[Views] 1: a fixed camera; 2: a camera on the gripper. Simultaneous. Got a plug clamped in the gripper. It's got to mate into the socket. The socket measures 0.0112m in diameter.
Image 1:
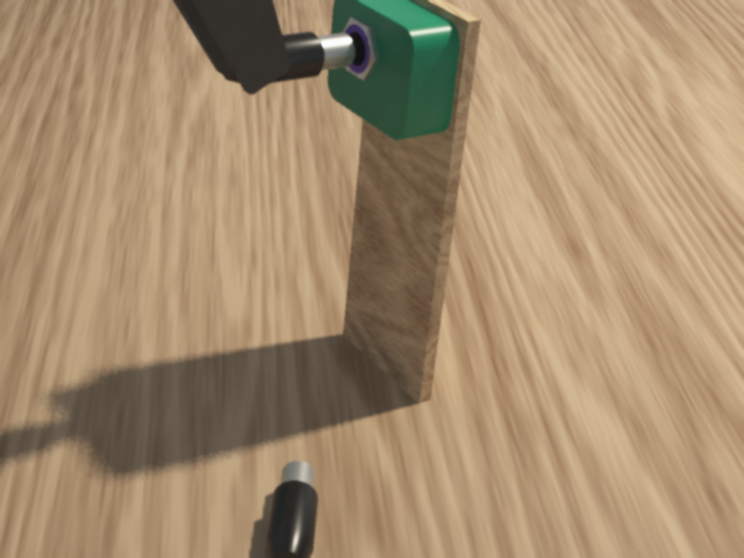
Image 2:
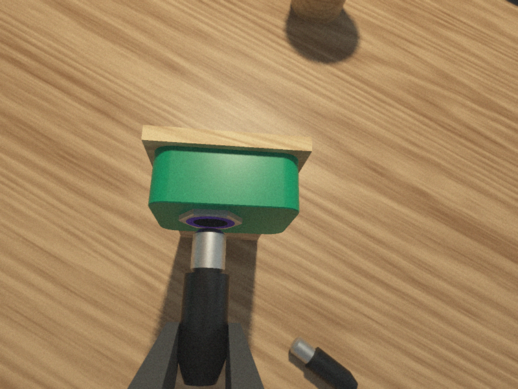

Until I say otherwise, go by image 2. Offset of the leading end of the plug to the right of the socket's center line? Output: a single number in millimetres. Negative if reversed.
0.0

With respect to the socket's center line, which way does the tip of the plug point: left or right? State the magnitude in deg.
0.2 deg right

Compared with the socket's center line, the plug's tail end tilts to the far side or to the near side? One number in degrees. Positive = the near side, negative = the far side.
0.0

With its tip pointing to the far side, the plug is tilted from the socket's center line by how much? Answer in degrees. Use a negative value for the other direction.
0.0

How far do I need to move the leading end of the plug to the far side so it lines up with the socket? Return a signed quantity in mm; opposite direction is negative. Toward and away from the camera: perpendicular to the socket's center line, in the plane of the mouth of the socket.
0.2
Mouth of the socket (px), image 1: x=356, y=49
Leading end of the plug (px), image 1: x=349, y=49
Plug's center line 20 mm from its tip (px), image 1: x=295, y=56
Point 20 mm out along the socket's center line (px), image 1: x=302, y=56
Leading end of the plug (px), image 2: x=210, y=230
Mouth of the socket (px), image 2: x=210, y=222
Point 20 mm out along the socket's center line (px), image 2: x=206, y=286
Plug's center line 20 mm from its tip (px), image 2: x=205, y=295
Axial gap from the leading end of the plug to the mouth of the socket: 2.7 mm
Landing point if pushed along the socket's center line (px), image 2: x=210, y=222
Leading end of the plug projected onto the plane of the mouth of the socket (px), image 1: x=356, y=48

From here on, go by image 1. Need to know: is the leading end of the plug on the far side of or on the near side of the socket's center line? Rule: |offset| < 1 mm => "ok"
ok

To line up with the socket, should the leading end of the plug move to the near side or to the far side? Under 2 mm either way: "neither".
neither
